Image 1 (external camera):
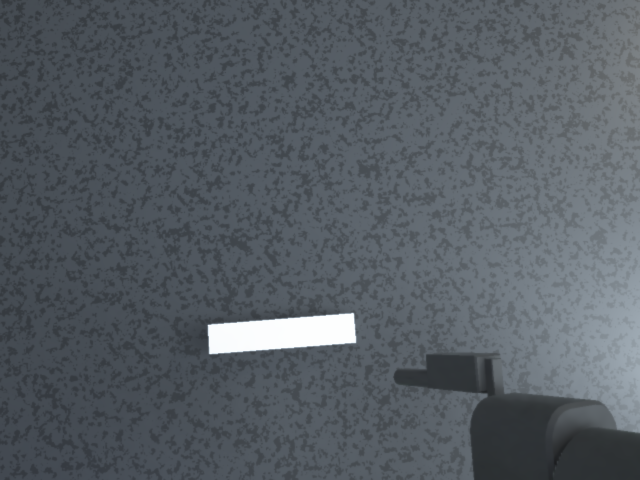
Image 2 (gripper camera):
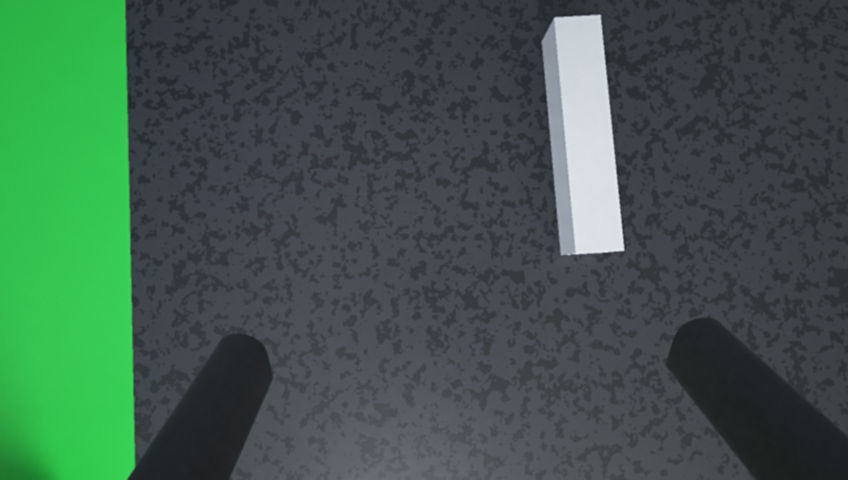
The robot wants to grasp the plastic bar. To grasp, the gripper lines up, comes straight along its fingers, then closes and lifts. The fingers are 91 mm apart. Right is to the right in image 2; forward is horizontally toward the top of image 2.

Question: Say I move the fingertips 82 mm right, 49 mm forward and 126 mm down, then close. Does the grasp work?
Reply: Yes

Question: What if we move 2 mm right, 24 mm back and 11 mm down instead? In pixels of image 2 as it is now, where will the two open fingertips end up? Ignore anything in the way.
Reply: (294, 444) and (650, 431)

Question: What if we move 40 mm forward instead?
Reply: (277, 187) and (658, 175)

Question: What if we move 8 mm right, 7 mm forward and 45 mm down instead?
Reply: (346, 306) and (608, 297)
